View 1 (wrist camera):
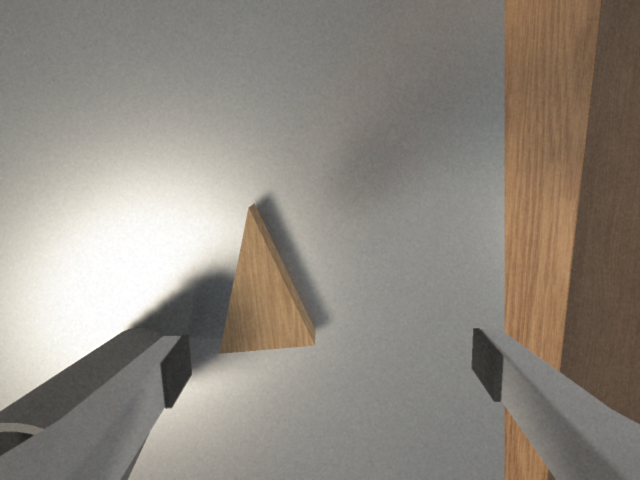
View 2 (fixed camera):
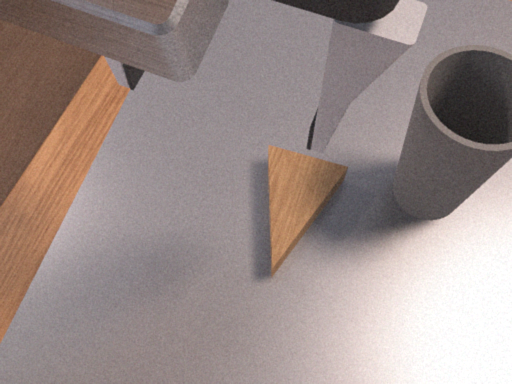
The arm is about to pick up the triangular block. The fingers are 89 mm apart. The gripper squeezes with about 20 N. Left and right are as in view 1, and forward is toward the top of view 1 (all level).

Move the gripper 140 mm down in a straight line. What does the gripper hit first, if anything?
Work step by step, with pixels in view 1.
Path of the gripper's tip: (330, 351) to (327, 252)
Height above the table: 122 mm to -17 mm
After 103 mm, a finger hits the triangular block at (242, 258).
Answer: The triangular block
